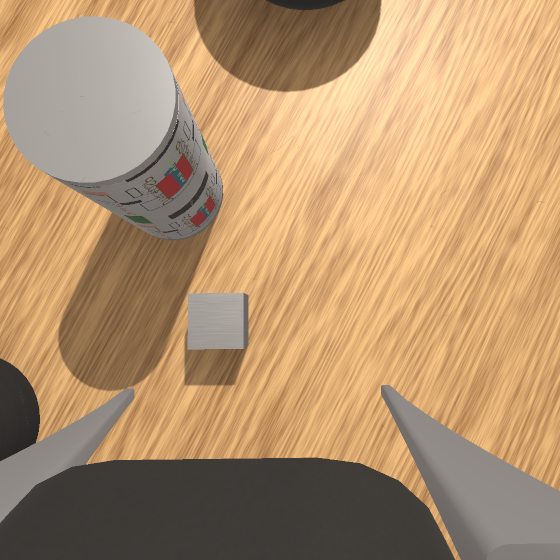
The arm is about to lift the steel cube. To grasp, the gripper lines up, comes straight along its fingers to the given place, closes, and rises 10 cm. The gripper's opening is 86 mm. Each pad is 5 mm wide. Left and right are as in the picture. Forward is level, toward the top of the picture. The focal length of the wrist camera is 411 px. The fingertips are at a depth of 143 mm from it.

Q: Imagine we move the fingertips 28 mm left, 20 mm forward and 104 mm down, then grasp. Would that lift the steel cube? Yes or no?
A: Yes

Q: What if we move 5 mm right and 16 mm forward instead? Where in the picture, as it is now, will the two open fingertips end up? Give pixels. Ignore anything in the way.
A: (150, 347) and (395, 344)
